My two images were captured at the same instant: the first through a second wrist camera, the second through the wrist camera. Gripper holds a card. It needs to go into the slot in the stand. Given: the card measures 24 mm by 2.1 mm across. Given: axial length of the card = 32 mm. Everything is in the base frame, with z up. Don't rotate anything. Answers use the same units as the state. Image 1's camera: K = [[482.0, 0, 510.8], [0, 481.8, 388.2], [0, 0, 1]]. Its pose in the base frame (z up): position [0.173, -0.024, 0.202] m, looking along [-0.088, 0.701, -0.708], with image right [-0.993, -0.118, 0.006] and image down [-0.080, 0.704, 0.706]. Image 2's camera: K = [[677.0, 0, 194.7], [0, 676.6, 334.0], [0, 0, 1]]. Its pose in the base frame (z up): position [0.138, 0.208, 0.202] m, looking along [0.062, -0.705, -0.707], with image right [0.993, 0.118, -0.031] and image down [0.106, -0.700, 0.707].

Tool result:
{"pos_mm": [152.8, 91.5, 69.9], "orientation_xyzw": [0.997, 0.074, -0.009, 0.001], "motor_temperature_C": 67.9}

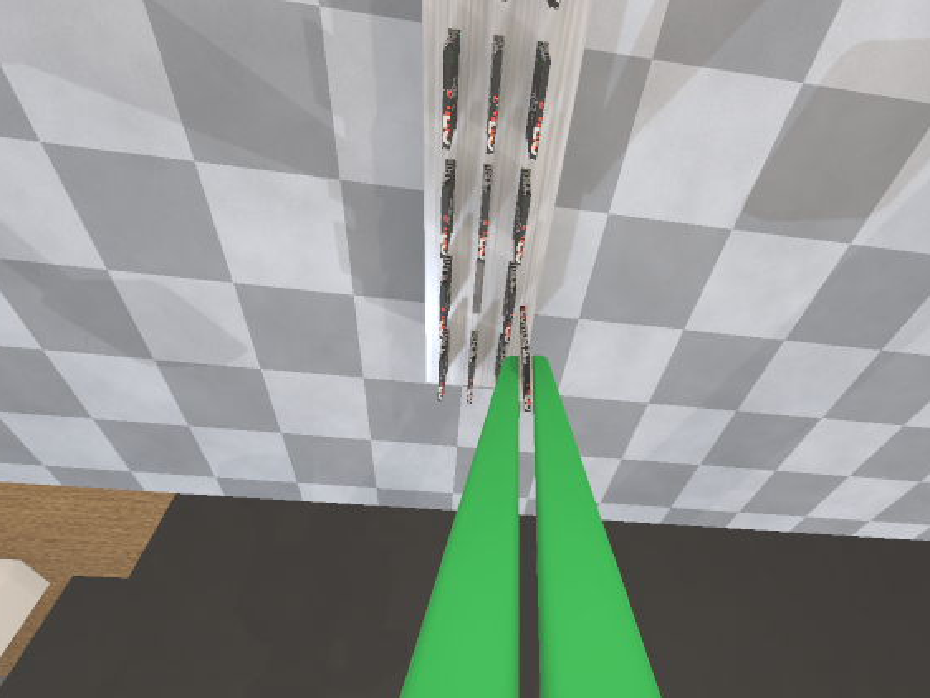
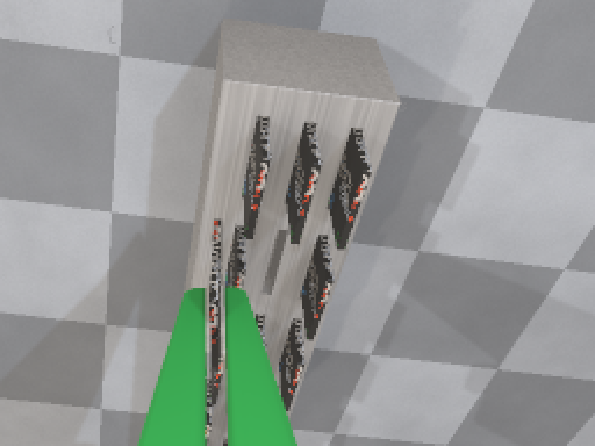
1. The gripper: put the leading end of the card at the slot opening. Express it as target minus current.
[18.5, -10.4, -11.9]
